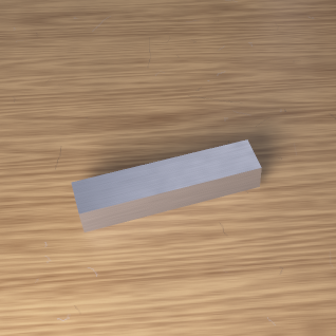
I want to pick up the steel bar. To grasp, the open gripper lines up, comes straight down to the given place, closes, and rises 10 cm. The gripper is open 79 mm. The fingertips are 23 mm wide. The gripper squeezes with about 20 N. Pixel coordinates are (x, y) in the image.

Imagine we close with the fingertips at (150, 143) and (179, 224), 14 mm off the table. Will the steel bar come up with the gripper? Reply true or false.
true
